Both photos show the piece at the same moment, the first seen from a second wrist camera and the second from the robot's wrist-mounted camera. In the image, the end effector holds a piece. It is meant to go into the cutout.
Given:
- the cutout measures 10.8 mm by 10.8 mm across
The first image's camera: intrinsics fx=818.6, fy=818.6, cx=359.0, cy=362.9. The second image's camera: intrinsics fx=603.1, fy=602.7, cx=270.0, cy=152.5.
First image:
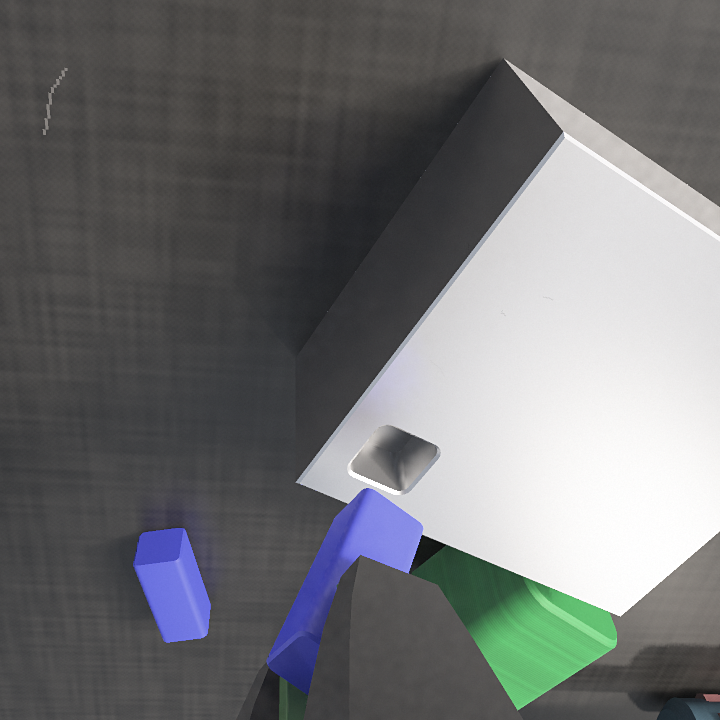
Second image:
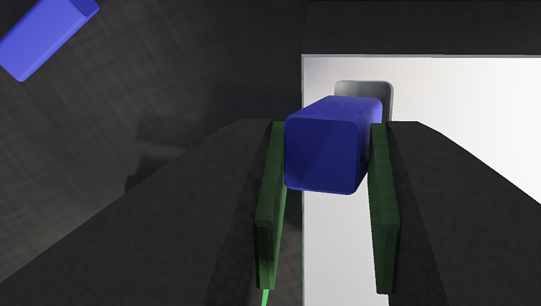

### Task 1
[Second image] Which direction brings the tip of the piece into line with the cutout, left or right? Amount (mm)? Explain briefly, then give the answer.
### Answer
Leading end at (350, 126), cutout at (361, 108)
Gap along the axis ≈ 12.3 mm
Pushed straight in, it lands at (349, 96)
Its miss has a component of 11.4 px left
Scale that way ≈ 5.27 px/mm
Offset = 11.4 / 5.27 = 2.2 mm
Answer: right, 2.2 mm
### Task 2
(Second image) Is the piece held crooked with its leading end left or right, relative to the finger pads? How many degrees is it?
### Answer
right, 11°
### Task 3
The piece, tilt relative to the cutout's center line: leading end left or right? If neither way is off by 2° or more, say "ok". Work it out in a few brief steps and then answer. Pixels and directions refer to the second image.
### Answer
Leading end at (350, 126)
20 mm back along its center line: (328, 147)
If it were straight, that would be at (353, 189)
The difference has a component of 21.7 px left
At about 7.01 px/mm, that's 21.7 / 7.01 = 3.1 mm
Its rear end leans asin(3.1 / 20) = 9° that way, so its leading end points right
Answer: right
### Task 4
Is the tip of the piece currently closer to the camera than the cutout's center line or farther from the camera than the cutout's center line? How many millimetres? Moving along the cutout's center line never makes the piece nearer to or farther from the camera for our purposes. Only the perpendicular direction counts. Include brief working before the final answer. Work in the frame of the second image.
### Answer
The second image: leading end at (350, 126), cutout at (361, 108)
The first image: leading end at (378, 522), cutout at (393, 461)
Let g be the gap along the axis, d the offset away from the second image's camera, and s the offset to the right in the second image
s ≈ -2.2 mm
In the second image it looks 2.9 mm out along the axis: 0.43 g + 0.9 d + 0.02 s = 2.9
In the first image it looks 8.3 mm out along the axis: 0.66 g + 0.42 d - 0.62 s = 8.3
Solving: g = 12.1 mm, d = -2.5 mm
Answer: closer, 2.5 mm
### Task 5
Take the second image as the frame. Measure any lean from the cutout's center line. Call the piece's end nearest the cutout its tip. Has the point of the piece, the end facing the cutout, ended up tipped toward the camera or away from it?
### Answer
Away from it
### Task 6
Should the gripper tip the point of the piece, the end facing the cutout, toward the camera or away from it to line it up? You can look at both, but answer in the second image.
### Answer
Toward the camera
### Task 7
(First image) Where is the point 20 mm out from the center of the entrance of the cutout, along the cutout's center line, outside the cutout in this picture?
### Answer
(408, 559)
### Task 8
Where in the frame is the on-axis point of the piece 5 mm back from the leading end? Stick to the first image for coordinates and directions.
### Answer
(368, 547)
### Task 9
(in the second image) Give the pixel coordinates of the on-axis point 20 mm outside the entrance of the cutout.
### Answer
(366, 161)
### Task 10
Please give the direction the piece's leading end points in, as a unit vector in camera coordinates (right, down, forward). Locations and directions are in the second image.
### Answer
[0.28, -0.19, 0.94]
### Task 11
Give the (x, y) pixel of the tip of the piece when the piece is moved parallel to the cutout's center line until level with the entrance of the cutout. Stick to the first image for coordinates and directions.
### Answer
(372, 465)
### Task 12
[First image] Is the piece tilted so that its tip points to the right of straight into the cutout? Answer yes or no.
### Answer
yes
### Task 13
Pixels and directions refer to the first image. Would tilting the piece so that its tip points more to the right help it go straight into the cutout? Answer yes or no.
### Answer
no
